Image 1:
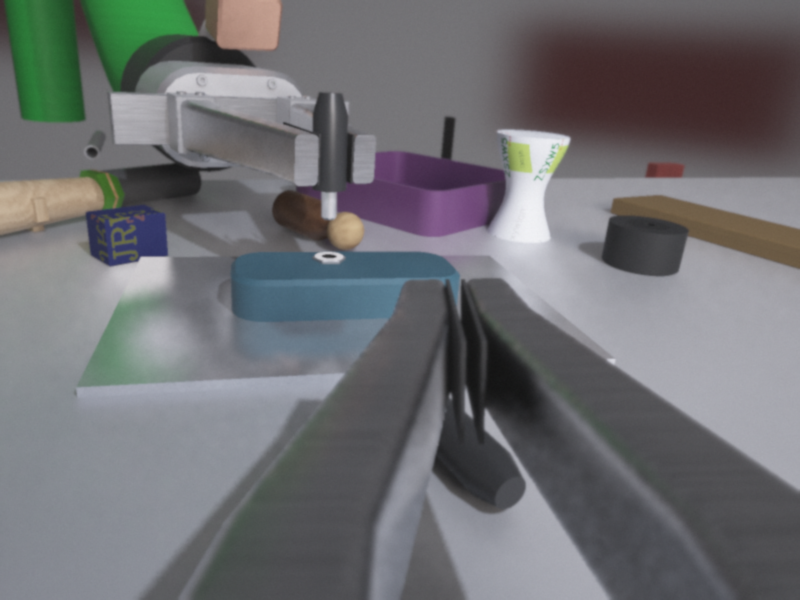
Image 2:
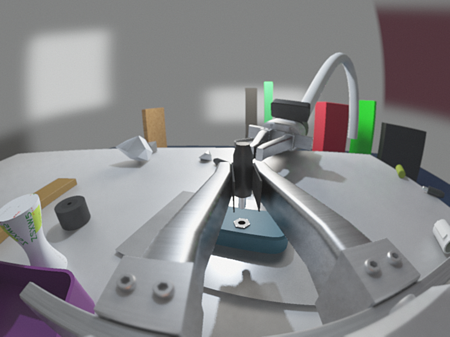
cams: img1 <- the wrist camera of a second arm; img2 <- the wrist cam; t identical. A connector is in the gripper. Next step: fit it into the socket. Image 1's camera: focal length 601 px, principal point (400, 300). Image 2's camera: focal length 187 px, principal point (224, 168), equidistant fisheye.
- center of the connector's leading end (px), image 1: (328, 218)
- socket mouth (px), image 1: (329, 256)
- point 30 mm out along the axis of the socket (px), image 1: (331, 176)
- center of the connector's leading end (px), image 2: (242, 207)
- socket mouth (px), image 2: (241, 222)
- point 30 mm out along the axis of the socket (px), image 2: (242, 185)
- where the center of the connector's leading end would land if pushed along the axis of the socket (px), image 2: (241, 224)
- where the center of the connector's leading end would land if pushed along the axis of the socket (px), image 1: (327, 255)
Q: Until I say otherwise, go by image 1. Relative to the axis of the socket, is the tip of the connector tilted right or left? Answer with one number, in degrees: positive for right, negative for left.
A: 1
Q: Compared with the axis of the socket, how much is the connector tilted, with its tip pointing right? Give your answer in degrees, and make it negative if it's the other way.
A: 1
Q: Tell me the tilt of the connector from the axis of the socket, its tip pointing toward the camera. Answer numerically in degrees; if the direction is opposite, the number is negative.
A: 2
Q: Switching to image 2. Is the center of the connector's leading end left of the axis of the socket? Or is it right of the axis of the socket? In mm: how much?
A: left, 0.1 mm
